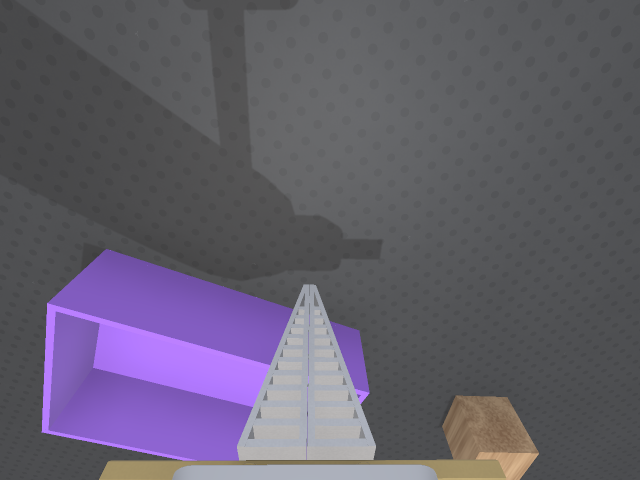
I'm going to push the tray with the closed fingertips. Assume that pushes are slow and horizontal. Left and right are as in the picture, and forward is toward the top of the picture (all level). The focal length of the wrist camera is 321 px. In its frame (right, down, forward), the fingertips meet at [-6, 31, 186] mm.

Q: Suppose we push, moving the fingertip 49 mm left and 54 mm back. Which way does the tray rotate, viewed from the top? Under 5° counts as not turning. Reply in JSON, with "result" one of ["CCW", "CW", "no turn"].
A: {"result": "no turn"}

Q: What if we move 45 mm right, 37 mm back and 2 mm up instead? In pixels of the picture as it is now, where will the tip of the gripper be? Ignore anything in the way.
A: [382, 340]

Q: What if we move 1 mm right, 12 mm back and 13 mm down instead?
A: [311, 295]

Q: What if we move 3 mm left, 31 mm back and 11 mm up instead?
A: [305, 347]
